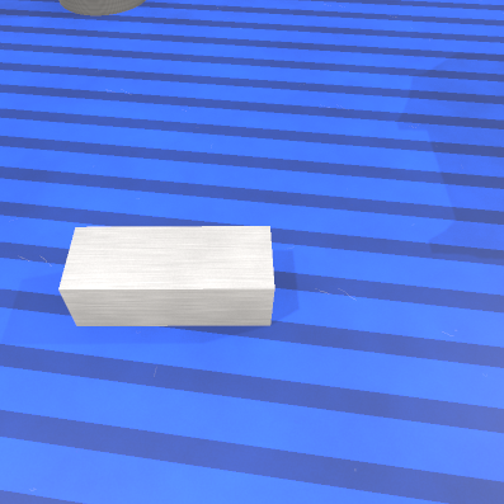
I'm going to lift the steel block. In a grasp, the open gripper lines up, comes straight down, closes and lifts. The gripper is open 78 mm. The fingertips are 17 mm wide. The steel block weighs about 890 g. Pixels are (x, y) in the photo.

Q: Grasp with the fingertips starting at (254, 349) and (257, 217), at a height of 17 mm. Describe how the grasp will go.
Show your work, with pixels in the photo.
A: Way in: clear.
The fingers overlap it by 15 mm from their tips.
Width at the pads: 37 mm
Once gripped, the pads press on it head-on.
Weight: about 890 g
Center of mass: (173, 276), 43 mm horizontally from the middle of where it's gripped
That's more twist than the pads can resist.
Answer: It swings in the fingers, since they grip too far from its center of mass.
